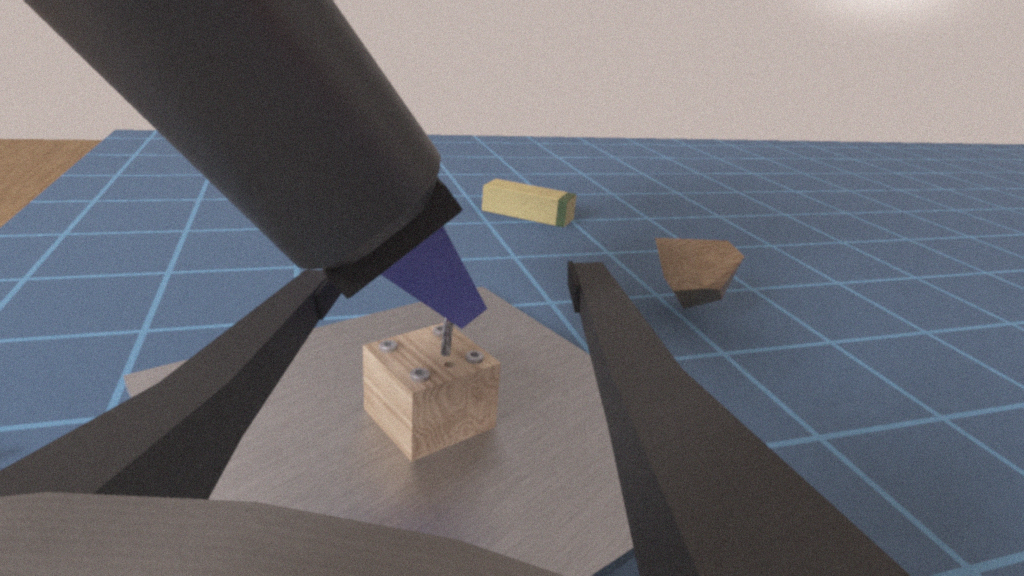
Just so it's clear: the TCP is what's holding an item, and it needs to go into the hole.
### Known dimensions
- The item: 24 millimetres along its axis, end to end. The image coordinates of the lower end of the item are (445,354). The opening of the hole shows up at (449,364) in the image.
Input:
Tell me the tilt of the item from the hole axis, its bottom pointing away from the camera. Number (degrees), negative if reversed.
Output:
3
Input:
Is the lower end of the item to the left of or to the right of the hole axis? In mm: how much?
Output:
1 mm left
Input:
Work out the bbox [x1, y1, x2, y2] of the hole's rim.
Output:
[444, 361, 455, 367]
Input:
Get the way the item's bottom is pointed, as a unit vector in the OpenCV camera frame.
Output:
[-0.13, 0.88, 0.46]
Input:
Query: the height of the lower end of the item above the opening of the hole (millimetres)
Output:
3
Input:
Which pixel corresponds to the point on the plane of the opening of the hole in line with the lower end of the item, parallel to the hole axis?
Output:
(444,362)
